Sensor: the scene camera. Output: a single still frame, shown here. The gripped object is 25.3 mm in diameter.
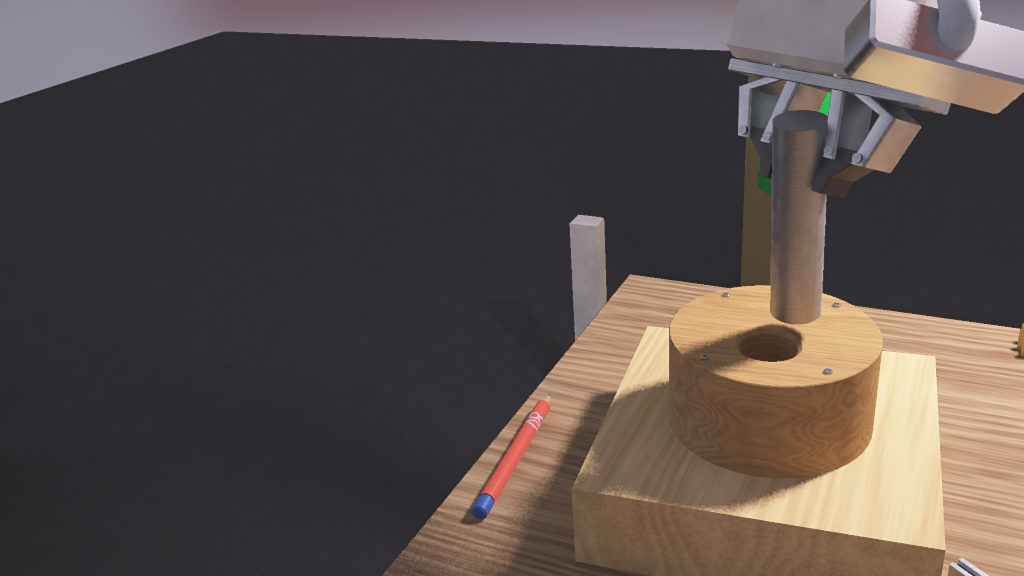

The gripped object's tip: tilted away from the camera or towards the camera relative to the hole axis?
Away
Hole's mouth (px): x=768, y=344
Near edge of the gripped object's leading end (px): x=795, y=324
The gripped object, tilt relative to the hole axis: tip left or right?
Right
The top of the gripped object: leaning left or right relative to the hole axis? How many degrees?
Left, 2 deg
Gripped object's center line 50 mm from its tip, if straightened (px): x=801, y=220
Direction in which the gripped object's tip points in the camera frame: [0.12, 0.85, 0.51]
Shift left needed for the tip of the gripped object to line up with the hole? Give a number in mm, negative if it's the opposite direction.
12
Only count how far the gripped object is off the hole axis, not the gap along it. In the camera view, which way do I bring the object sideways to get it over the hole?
To the left
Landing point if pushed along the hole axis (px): x=794, y=330
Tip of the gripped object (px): x=795, y=310
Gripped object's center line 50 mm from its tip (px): x=797, y=224
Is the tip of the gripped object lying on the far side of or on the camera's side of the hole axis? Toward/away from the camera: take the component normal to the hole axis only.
Far side
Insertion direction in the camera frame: [0.07, 0.90, 0.44]
